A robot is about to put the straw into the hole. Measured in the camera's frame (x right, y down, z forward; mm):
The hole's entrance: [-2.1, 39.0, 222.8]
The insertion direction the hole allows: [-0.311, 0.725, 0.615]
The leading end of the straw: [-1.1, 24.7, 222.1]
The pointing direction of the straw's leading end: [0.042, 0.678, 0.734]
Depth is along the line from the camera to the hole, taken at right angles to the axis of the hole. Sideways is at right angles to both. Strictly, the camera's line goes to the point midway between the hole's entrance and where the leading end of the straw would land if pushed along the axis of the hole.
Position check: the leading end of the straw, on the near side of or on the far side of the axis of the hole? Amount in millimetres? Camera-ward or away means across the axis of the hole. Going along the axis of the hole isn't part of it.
far side, 7.4 mm
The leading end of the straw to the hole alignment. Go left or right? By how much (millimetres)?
right, 5.3 mm
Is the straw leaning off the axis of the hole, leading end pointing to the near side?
no
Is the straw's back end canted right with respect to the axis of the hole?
no
